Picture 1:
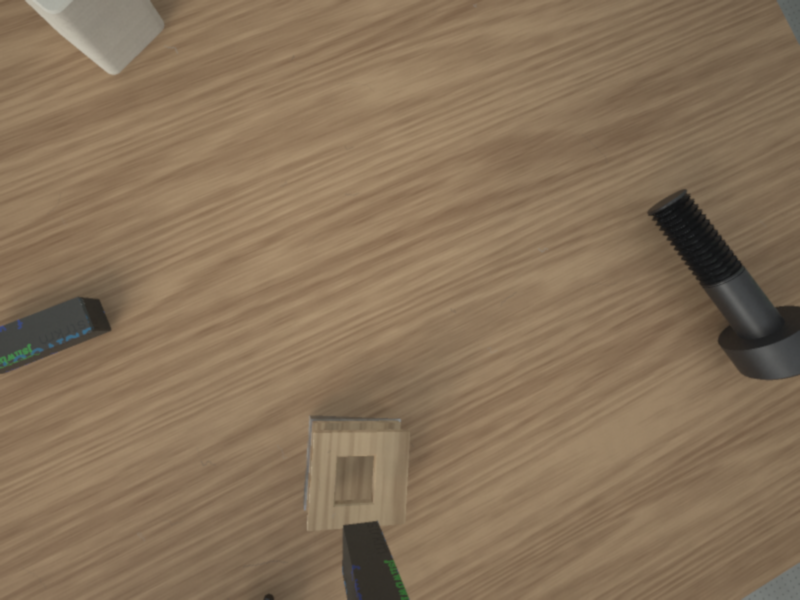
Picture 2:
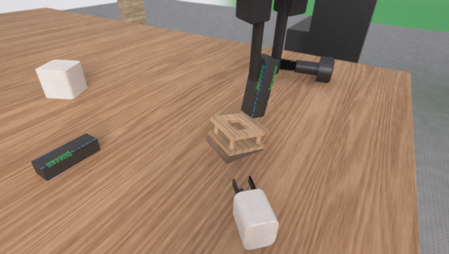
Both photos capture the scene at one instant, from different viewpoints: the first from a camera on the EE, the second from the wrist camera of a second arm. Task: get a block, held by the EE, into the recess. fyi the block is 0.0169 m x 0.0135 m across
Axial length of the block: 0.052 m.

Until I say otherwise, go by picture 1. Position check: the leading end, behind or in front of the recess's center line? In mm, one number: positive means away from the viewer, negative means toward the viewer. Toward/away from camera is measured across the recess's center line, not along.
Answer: 15.3
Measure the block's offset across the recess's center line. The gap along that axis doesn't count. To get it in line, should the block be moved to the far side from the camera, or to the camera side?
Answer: To the camera side, 15.3 mm.
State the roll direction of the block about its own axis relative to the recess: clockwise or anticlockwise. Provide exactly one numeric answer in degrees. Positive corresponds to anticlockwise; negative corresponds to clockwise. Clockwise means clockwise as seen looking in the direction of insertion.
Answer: 3
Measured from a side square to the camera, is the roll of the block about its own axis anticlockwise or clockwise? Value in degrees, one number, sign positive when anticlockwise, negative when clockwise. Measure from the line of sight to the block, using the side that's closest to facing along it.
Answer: -16
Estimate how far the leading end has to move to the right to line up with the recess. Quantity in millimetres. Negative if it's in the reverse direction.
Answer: 6.1
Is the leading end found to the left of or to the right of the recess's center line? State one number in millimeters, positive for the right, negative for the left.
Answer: -6.1
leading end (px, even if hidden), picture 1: (359, 544)
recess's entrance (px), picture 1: (355, 480)
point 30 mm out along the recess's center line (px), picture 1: (367, 513)
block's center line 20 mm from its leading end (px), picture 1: (369, 577)
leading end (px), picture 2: (252, 113)
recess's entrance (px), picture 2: (237, 123)
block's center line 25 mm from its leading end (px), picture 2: (258, 87)
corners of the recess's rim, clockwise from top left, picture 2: (225, 120), (239, 118), (250, 127), (236, 130)
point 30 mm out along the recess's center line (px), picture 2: (244, 95)
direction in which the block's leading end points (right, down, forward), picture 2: [-0.17, 0.87, 0.47]
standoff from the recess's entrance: 19.3 mm
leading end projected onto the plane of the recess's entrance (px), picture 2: (247, 132)
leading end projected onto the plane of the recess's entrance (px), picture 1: (352, 519)
